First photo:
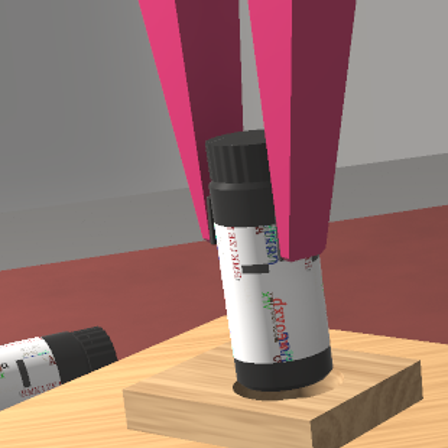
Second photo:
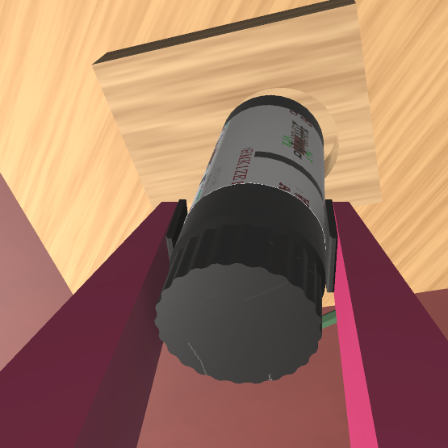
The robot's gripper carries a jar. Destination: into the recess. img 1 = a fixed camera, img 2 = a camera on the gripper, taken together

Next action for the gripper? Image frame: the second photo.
Shift the jar 0.28 cm right. Then slide it straight in.
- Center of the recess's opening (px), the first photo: [288, 382]
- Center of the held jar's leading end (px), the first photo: [285, 377]
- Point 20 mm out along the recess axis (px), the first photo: [282, 325]
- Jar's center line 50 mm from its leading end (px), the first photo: [266, 234]
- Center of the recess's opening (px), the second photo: [281, 145]
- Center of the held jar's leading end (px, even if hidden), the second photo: [272, 142]
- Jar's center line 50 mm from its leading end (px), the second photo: [256, 230]
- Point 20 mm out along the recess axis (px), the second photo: [279, 173]
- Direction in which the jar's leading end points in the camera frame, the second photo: [0.06, -0.57, 0.82]
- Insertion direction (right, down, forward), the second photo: [0.02, -0.56, 0.83]
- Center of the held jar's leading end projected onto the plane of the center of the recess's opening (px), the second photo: [272, 141]
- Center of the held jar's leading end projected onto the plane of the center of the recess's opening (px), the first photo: [285, 379]
